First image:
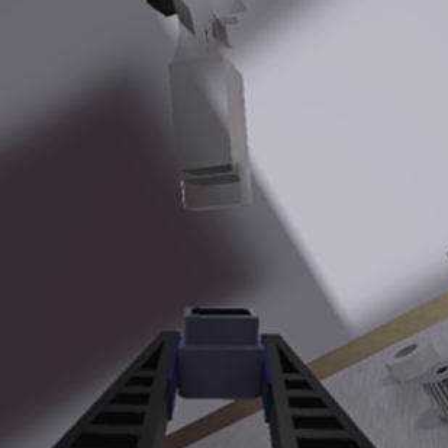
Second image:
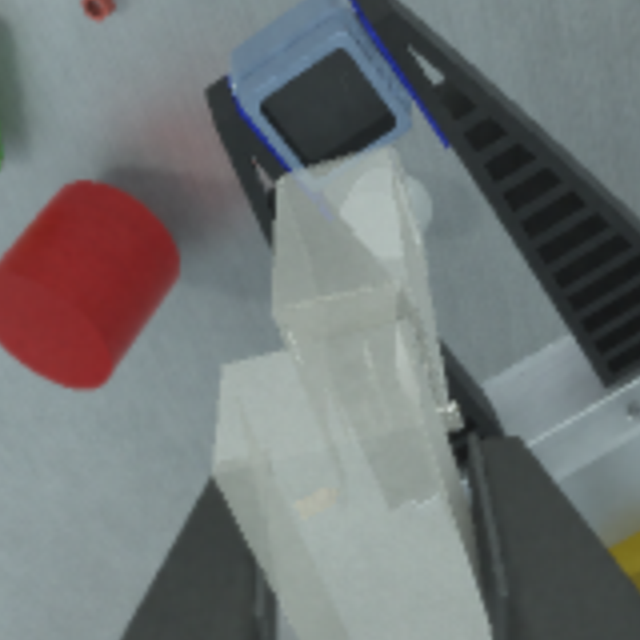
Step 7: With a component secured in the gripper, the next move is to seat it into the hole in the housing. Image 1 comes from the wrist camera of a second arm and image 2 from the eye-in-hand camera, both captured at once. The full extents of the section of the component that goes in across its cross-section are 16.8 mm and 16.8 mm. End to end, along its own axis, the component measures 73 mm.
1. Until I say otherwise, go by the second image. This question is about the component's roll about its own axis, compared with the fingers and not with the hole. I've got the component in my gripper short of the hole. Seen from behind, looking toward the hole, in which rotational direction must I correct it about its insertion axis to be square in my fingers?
Clockwise
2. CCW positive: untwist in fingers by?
-12.2°
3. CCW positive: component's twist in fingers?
+12.2°
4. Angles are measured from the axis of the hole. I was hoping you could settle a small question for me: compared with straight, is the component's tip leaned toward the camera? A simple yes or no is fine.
Yes
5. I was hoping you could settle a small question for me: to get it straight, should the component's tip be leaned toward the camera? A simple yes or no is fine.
No
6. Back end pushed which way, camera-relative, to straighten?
Toward the camera.
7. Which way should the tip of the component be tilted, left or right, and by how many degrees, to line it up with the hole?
Left, 5.6 degrees
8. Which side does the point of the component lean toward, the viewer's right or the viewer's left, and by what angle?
The viewer's right, 5.6°
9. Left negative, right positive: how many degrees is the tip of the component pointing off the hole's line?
5.6°
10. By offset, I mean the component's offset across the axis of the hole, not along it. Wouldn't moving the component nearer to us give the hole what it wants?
Yes
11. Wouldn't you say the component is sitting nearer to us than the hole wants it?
No
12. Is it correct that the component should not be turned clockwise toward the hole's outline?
Yes
